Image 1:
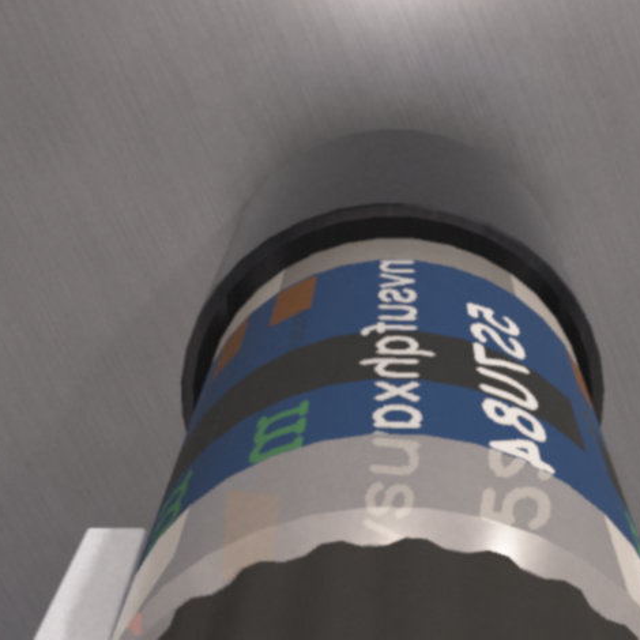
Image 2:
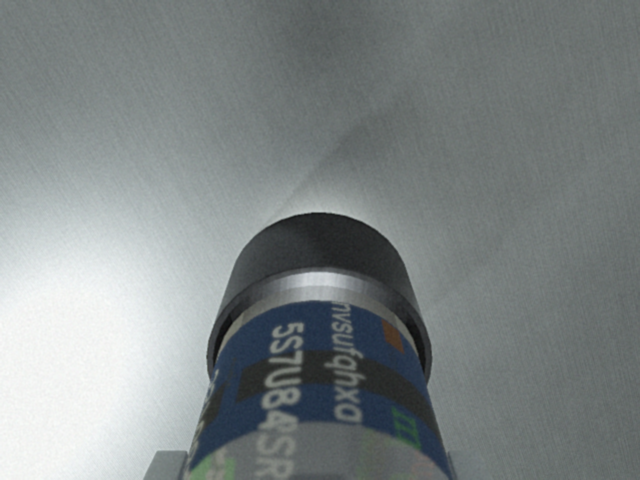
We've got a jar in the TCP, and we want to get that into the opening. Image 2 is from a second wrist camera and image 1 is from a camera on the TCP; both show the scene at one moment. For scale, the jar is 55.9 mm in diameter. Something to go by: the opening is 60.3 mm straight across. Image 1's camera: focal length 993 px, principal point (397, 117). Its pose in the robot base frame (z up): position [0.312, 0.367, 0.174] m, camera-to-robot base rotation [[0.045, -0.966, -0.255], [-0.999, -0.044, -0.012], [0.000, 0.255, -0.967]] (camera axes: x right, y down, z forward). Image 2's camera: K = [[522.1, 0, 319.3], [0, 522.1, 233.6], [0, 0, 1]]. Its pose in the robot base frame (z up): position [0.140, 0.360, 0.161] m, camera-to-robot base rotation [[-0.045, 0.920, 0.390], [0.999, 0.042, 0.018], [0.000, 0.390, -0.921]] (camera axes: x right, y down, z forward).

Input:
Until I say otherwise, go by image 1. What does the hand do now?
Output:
It's lined up and straight, so slide it straight in.
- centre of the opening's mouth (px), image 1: (392, 403)
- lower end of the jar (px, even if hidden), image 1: (394, 407)
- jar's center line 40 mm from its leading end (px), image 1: (393, 601)
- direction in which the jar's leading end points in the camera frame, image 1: [0.00, -0.26, 0.97]
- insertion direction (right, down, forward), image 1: [0.00, -0.26, 0.97]
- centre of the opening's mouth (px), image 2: (319, 367)
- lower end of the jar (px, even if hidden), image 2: (318, 369)
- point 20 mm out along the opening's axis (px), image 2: (319, 417)
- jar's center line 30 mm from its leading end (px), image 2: (317, 451)
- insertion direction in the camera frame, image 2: [0.00, -0.39, 0.92]
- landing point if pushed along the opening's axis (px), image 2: (318, 367)
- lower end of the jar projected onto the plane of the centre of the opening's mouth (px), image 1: (394, 403)
